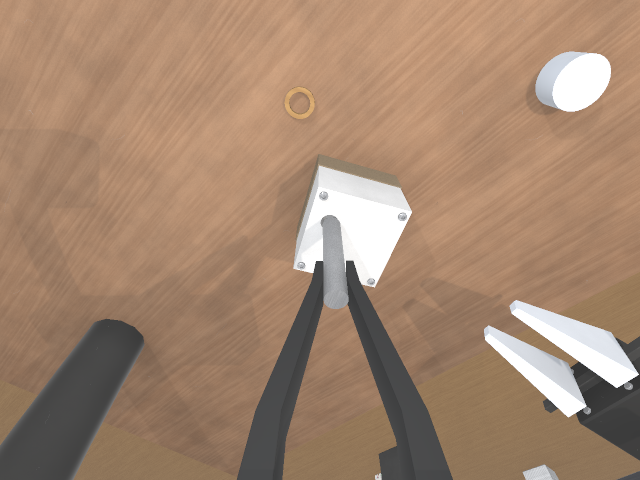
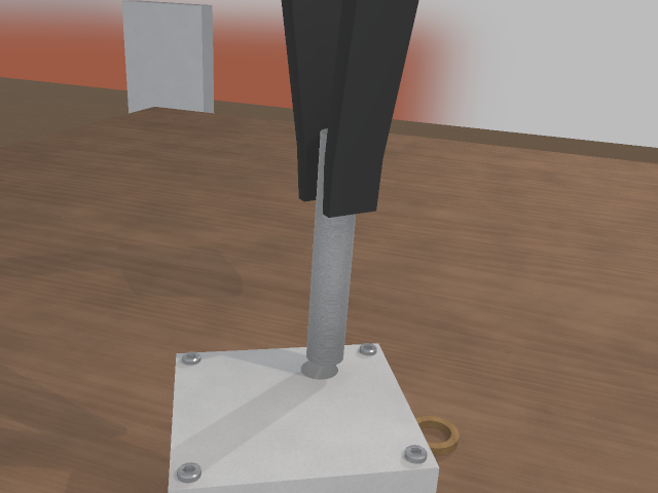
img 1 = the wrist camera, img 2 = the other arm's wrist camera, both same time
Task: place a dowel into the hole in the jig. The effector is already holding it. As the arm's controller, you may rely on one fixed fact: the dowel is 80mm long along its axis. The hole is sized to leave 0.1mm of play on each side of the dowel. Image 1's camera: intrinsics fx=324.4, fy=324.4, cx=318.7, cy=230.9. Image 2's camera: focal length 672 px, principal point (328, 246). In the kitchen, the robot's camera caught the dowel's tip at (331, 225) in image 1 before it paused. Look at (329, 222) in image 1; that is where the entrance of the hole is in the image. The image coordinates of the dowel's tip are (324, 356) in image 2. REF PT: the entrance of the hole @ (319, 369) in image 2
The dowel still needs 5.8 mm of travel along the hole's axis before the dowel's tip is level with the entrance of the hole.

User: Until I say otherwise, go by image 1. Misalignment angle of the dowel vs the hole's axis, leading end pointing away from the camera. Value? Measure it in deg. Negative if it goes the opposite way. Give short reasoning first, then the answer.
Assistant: If it were straight, the dowel would be seen about 31° from end-on
It's seen about 29° from end-on
Its tail end leans 31 - 29 = 2° closer to the camera, so its leading end points farther from the camera
Final answer: 2

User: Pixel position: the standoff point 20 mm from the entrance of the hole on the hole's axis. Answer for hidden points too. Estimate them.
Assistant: (330, 236)

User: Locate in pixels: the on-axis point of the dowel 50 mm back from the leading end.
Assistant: (334, 265)

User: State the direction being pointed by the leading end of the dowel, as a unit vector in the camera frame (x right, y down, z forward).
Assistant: [0.00, -0.51, 0.86]

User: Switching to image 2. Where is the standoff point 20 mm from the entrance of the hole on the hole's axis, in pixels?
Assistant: (321, 319)

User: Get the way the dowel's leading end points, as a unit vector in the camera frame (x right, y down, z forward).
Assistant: [-0.07, 0.93, 0.36]

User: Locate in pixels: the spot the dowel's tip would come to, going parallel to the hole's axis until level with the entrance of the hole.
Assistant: (324, 370)

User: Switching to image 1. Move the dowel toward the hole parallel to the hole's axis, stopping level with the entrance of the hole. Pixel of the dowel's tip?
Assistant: (331, 221)

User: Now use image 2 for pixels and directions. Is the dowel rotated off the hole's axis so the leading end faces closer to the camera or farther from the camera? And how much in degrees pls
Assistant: 0°
